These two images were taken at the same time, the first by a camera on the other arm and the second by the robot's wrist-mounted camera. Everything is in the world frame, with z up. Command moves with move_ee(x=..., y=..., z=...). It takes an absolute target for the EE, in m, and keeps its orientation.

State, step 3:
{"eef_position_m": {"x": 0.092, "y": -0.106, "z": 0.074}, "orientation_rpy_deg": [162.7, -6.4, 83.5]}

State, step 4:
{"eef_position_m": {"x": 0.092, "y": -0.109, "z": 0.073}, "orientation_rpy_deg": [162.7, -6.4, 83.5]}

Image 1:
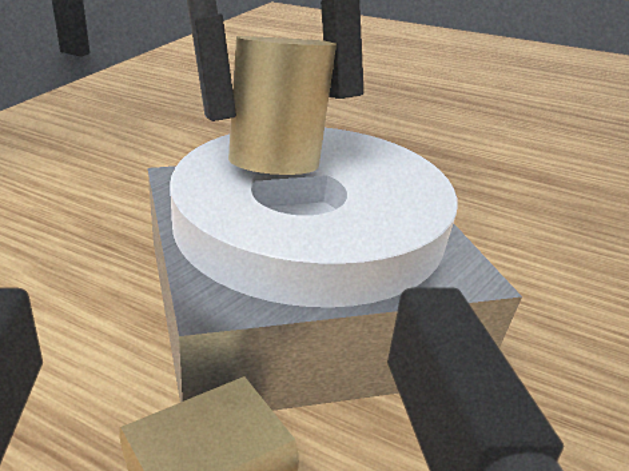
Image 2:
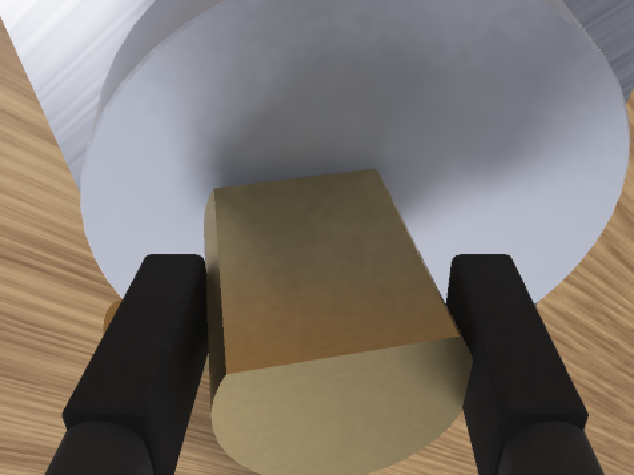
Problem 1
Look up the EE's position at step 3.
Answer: {"x": 0.092, "y": -0.106, "z": 0.074}
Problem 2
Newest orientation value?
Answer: [162.7, -6.4, 83.5]
